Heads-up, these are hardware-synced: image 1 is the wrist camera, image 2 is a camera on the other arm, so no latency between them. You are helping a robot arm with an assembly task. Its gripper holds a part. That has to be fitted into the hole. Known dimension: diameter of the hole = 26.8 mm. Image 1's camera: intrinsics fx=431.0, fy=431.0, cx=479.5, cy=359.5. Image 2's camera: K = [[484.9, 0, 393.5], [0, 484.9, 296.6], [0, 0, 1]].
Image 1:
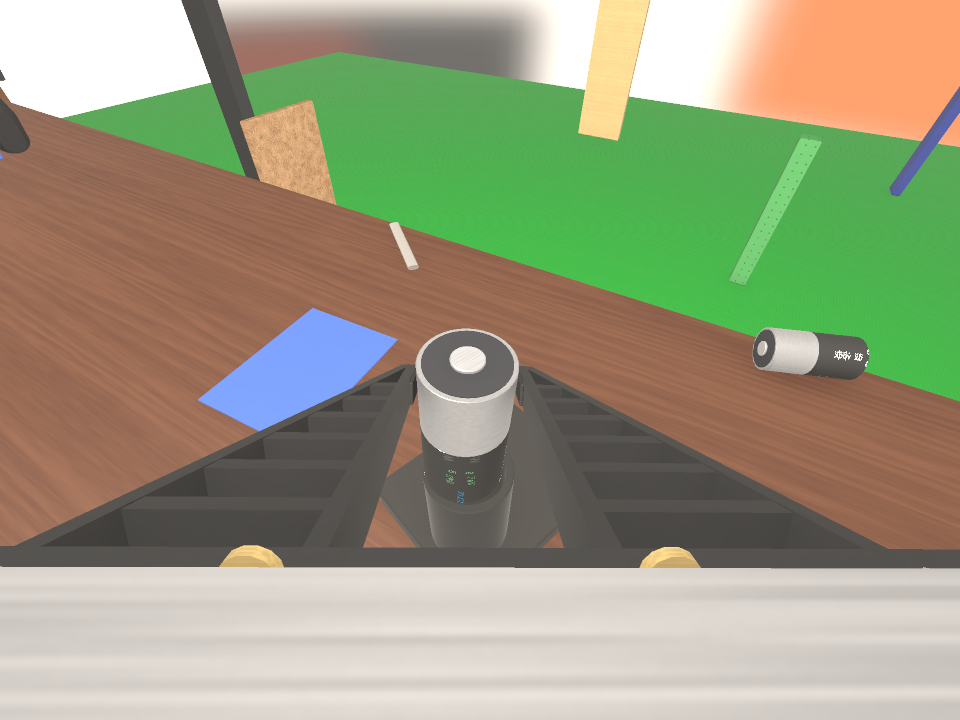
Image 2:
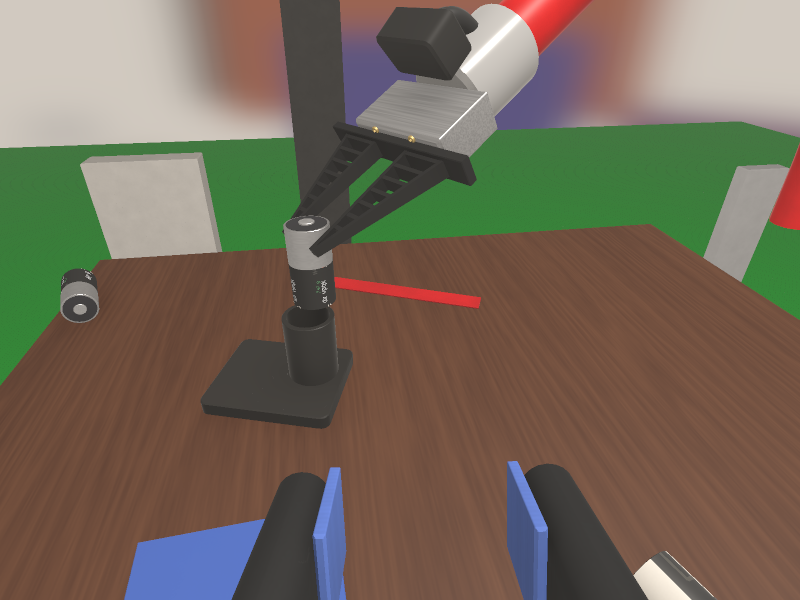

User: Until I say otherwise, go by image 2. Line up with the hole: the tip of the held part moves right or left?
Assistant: left
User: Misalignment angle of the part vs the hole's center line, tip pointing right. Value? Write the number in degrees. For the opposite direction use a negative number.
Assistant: +1
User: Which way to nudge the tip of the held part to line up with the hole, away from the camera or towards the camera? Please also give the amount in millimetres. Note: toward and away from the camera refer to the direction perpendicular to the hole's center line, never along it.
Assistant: 0.8 mm towards
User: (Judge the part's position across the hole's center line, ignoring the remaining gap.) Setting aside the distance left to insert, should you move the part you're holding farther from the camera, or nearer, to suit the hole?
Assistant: Nearer
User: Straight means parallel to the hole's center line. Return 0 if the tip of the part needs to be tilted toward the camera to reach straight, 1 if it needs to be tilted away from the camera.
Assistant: 1
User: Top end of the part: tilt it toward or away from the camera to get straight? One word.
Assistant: toward
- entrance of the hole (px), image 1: x=468, y=469
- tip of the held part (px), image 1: x=463, y=466
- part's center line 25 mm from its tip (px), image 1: x=465, y=421
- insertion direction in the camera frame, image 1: [-0.01, 0.71, 0.71]
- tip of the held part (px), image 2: x=315, y=299
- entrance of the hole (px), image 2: x=308, y=315
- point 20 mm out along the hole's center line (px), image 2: x=304, y=287
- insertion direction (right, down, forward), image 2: [0.00, 0.85, 0.52]
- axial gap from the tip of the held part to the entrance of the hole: 10.5 mm
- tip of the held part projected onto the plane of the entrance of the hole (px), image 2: x=316, y=313
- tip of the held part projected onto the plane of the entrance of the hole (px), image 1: x=463, y=482
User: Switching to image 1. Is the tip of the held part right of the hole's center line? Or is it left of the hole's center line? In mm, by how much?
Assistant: 1.9 mm left
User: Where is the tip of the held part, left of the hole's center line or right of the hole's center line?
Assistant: left
